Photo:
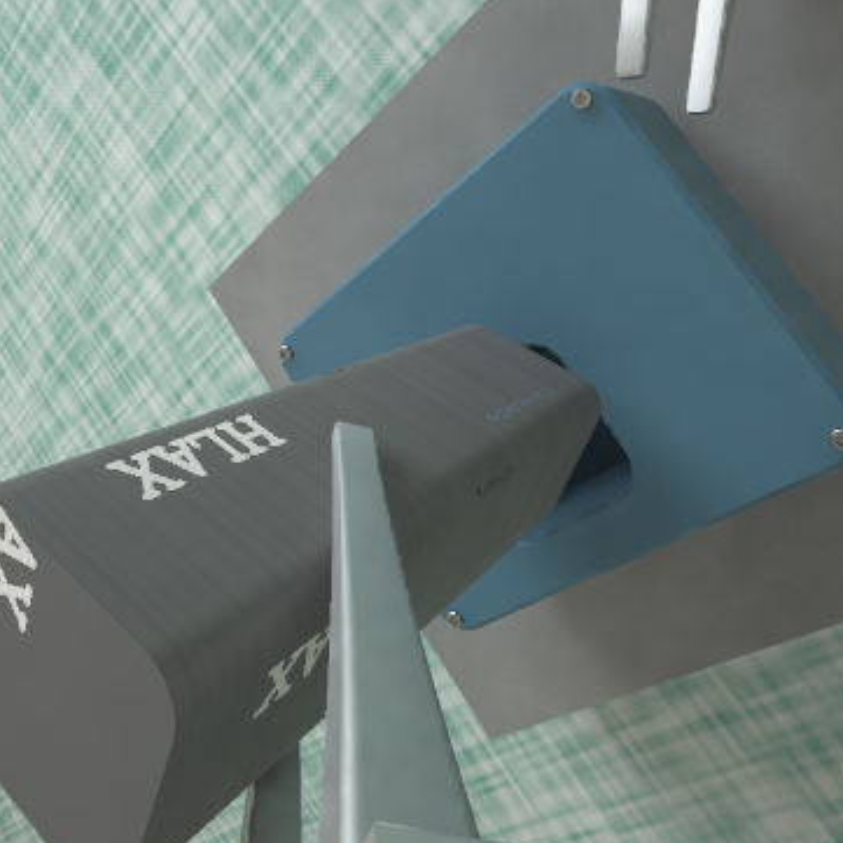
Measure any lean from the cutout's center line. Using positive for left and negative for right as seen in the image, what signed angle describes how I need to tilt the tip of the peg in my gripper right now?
3°
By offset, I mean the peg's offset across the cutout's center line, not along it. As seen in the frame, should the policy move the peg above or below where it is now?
Below
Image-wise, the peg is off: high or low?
High
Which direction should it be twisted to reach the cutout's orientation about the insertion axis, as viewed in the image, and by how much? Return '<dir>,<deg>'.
clockwise,30
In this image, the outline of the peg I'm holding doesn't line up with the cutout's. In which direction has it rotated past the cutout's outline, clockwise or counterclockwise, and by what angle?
Counterclockwise, 30°.
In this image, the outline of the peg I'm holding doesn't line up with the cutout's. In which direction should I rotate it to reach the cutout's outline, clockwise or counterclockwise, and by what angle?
Clockwise, 30°.
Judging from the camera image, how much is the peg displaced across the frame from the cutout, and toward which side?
1 mm toward the left
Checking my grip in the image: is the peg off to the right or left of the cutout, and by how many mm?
Left, 1 mm
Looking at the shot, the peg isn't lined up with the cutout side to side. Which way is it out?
Left
